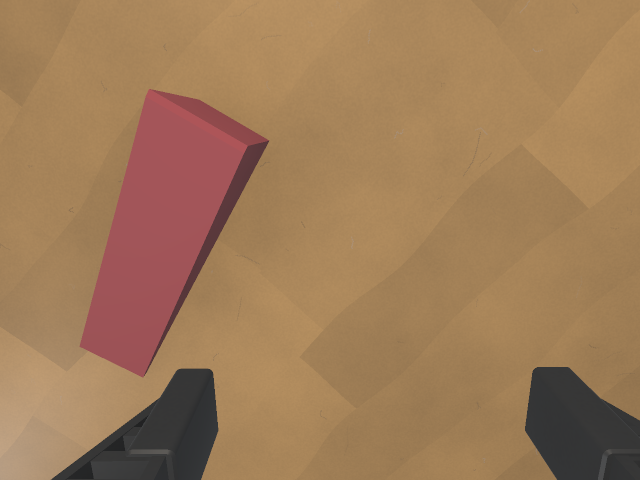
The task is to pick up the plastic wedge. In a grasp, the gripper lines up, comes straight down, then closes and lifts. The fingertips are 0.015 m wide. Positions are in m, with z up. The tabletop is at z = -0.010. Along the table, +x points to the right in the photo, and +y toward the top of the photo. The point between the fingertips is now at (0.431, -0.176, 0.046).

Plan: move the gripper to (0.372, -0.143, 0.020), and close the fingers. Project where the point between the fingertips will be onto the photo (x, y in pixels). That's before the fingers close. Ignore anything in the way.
(152, 236)

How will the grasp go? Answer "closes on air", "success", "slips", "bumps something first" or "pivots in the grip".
slips

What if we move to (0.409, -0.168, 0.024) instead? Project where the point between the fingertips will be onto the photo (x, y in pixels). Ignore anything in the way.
(286, 325)

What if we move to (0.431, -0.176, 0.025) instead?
(363, 353)
